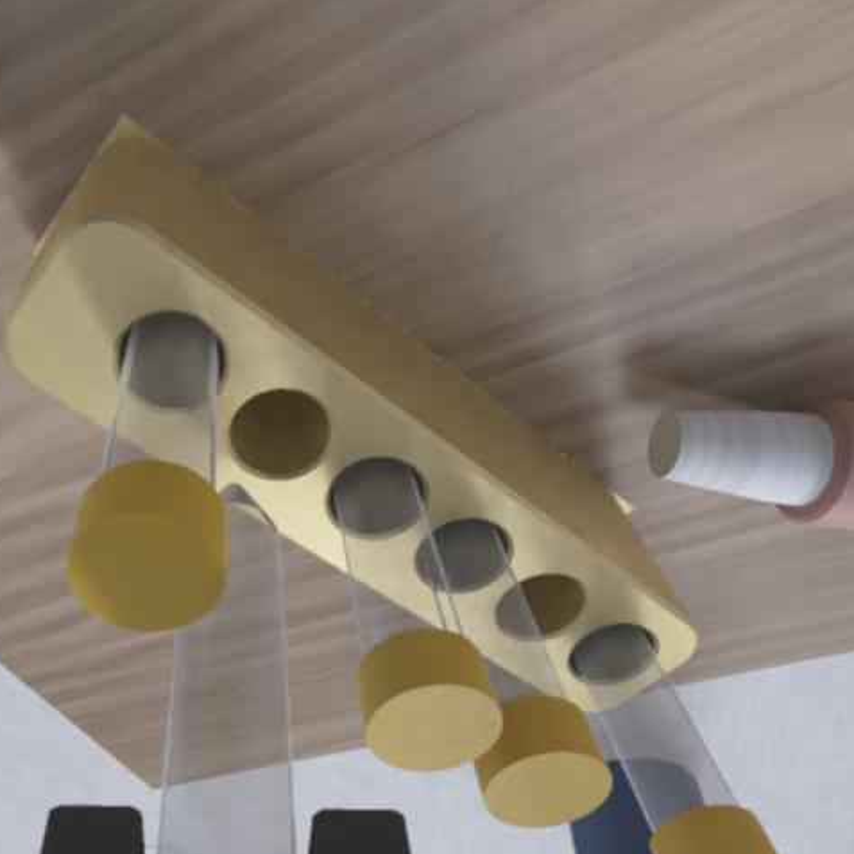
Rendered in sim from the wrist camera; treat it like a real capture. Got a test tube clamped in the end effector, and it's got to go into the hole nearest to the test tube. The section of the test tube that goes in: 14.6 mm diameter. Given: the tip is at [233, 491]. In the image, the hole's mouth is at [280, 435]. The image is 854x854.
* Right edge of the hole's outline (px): [331, 433]
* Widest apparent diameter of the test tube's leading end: 22 px
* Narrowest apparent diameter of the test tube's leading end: 17 px
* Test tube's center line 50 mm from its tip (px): [228, 738]
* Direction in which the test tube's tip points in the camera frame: [0.00, -0.56, 0.83]
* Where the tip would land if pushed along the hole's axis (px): [233, 474]
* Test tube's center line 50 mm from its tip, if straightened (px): [236, 741]
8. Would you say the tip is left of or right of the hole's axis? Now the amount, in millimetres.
Left, 8.3 mm
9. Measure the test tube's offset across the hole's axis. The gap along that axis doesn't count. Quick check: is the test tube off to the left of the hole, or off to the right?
It's off to the left.
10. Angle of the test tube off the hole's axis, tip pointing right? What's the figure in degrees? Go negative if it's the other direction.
1
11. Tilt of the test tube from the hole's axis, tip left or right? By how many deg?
Right, 1 degree
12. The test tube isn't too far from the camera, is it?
Yes, it is.
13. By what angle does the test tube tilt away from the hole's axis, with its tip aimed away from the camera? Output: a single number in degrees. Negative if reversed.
1
